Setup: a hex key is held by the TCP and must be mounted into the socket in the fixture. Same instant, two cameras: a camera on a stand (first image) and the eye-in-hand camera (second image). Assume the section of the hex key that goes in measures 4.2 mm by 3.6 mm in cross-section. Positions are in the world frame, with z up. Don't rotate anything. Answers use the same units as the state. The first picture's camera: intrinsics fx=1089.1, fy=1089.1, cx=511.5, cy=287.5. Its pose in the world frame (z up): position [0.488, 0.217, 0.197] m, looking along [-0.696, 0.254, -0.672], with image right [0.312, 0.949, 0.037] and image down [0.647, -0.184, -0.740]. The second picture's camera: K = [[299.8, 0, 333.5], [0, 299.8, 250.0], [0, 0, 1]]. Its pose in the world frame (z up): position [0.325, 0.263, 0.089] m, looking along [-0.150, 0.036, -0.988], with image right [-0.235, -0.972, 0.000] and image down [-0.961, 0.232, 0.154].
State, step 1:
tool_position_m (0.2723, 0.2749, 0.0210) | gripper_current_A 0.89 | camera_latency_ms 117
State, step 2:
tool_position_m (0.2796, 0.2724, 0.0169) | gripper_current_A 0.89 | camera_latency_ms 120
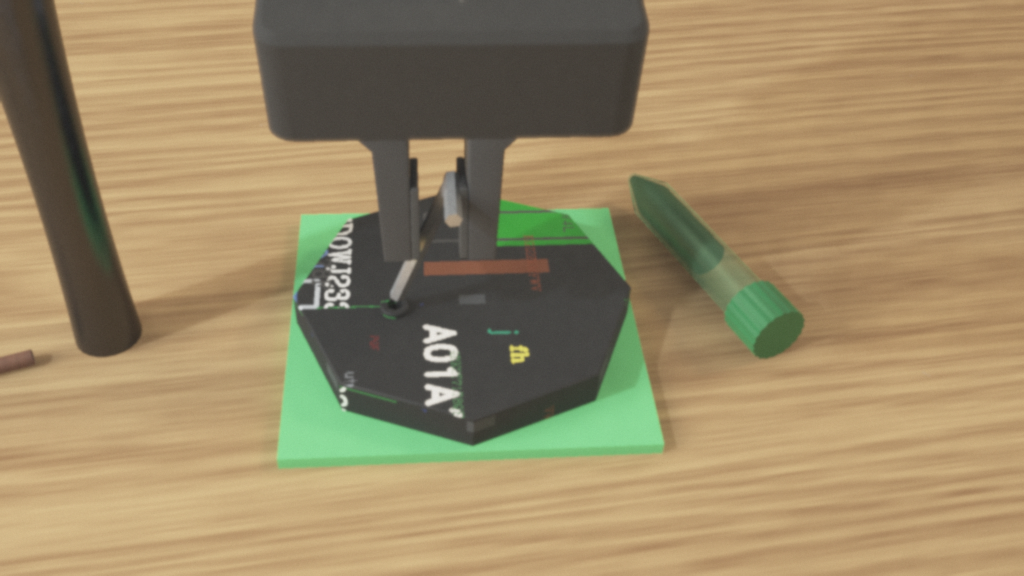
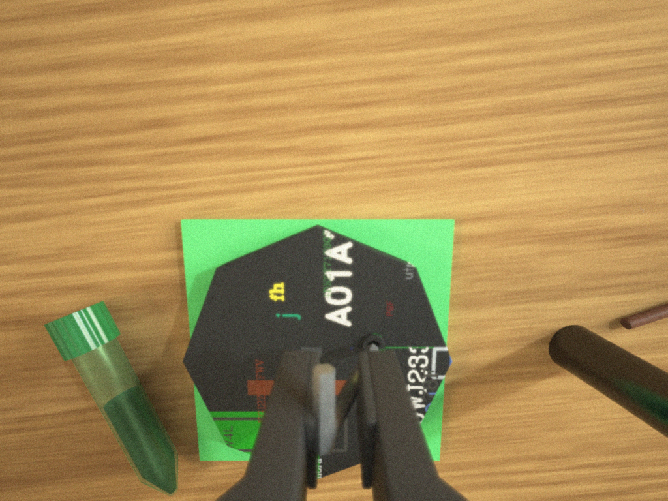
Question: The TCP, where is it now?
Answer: (0.2796, 0.2724, 0.0169)

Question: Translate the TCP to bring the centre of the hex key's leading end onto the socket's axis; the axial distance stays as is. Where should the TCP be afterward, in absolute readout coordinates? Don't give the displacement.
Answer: (0.2789, 0.2719, 0.0169)
